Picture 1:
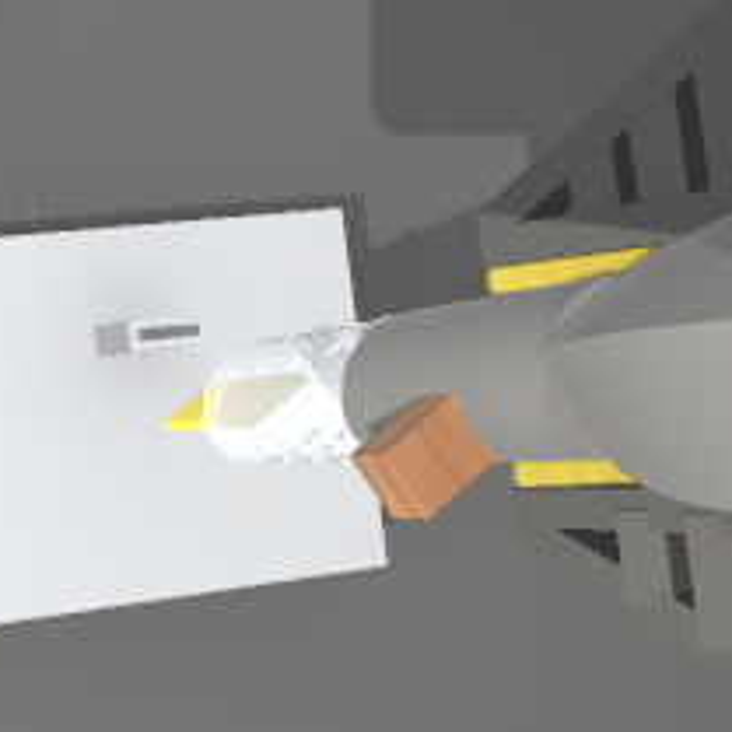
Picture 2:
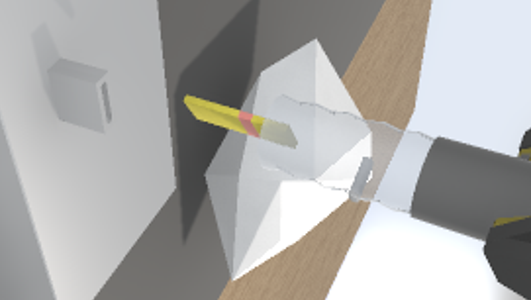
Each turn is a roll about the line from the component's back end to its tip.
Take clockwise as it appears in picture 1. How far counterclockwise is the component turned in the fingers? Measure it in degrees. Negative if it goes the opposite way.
+30
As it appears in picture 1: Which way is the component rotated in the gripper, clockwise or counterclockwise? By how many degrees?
30° counterclockwise
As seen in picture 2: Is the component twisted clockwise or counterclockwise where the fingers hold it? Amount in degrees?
30° counterclockwise
